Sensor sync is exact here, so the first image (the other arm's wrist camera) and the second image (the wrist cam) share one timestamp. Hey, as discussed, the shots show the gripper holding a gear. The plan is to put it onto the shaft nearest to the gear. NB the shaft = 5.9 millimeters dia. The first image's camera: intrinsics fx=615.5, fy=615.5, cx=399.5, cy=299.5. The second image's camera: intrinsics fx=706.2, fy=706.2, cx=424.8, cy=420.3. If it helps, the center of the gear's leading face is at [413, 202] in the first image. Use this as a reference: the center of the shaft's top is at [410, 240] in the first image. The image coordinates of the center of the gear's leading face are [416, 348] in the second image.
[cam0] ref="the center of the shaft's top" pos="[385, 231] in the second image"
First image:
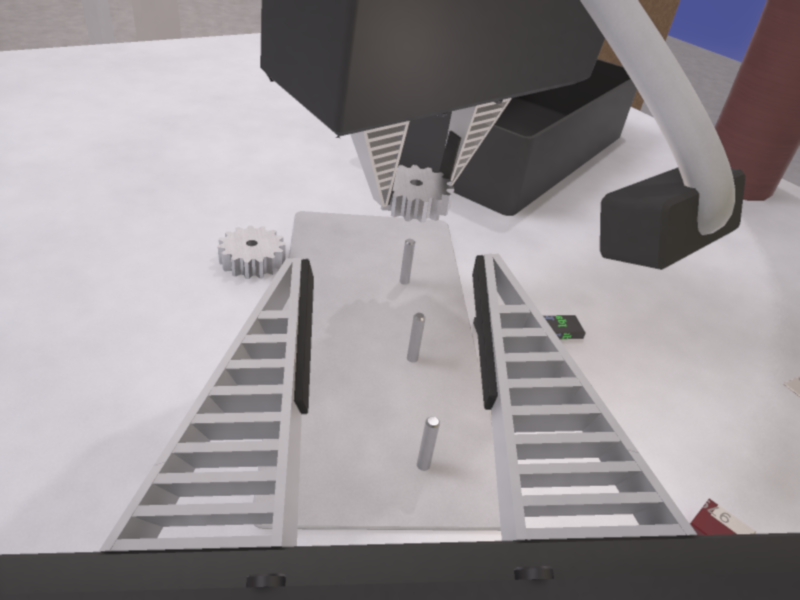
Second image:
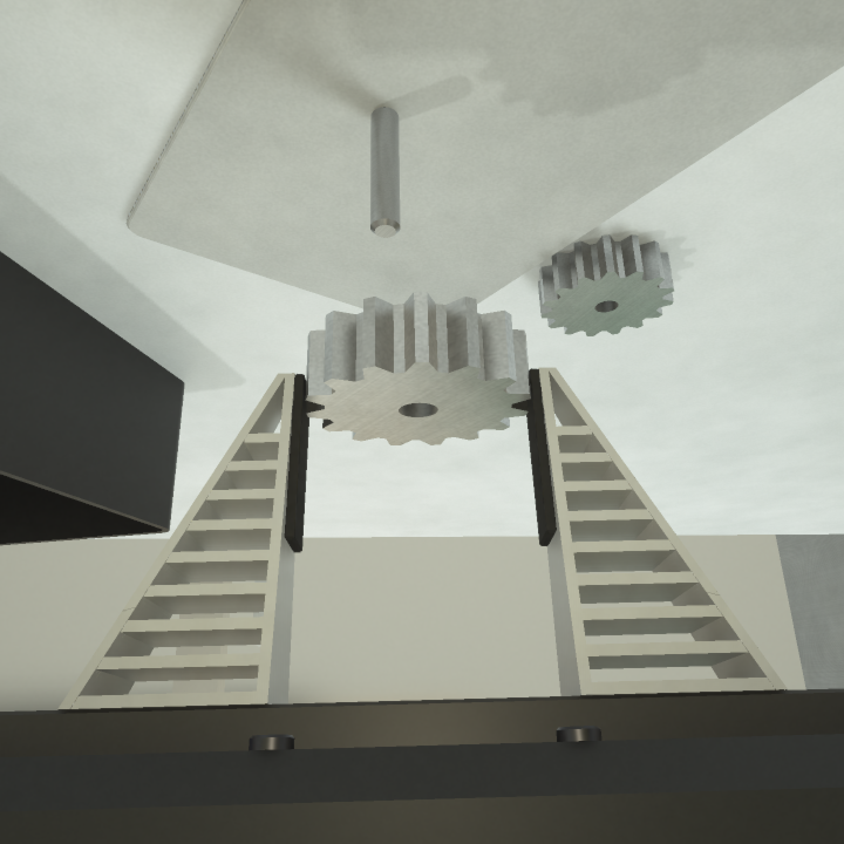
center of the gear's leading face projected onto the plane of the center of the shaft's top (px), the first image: [407, 247]
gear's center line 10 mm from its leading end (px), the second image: [418, 401]
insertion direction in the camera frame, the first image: [-0.11, 0.78, 0.62]
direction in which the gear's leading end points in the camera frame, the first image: [-0.11, 0.78, 0.62]

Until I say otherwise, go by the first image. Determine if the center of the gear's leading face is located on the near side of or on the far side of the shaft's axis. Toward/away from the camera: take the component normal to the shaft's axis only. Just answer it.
near side

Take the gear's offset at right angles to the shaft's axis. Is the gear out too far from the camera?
No
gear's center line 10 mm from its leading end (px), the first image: [416, 185]
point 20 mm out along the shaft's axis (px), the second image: [385, 323]

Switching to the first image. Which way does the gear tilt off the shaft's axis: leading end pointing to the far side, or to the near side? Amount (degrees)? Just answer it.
0.0°

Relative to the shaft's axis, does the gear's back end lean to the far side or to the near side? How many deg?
0.0°

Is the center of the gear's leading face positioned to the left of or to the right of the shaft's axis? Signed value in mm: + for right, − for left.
-1.1

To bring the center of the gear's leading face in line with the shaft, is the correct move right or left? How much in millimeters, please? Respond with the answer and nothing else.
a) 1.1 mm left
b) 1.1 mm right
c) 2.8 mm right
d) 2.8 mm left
b
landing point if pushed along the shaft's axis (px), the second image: [414, 217]
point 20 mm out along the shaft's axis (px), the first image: [414, 209]

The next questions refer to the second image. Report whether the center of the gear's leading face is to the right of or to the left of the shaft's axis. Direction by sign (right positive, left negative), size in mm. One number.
5.5
